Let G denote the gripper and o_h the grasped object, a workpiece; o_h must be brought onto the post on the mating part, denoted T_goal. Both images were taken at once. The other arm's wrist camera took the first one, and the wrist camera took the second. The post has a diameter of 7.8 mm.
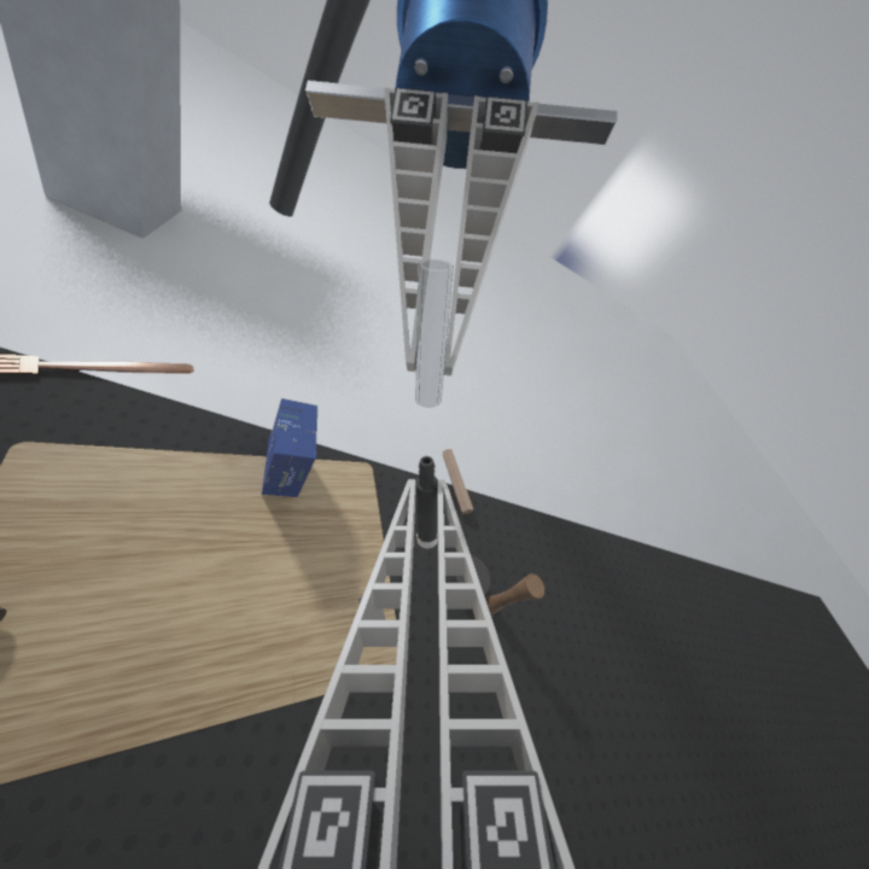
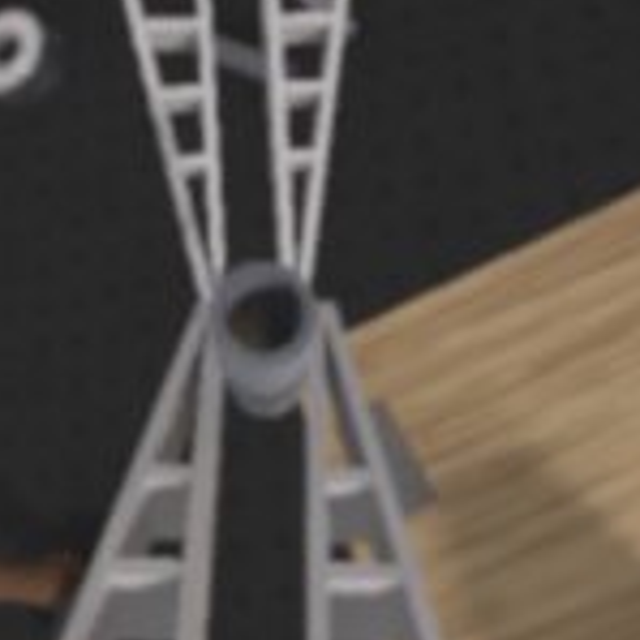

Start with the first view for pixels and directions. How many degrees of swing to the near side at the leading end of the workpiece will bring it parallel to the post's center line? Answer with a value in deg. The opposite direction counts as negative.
1
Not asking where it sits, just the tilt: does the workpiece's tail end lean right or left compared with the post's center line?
Right
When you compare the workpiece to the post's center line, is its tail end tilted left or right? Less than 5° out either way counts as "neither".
neither
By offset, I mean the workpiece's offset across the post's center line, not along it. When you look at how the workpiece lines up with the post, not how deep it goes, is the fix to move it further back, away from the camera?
No
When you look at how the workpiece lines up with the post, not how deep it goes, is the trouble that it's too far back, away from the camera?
Yes
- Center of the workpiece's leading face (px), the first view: [428, 399]
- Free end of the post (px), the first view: [426, 460]
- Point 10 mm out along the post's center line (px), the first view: [426, 444]
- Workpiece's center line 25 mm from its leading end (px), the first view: [431, 346]
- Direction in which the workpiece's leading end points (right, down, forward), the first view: [-0.06, 0.72, 0.69]
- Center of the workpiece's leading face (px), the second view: [266, 376]
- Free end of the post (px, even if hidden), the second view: [259, 317]
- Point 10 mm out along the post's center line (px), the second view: [261, 308]
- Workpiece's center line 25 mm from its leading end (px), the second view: [265, 352]
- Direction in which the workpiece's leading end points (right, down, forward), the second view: [0.01, 0.30, 0.95]
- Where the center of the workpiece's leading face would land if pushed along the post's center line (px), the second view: [259, 392]
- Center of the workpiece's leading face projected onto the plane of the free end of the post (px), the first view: [428, 441]
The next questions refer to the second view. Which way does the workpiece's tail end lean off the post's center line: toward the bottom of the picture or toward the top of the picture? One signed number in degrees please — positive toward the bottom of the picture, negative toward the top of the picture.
-1
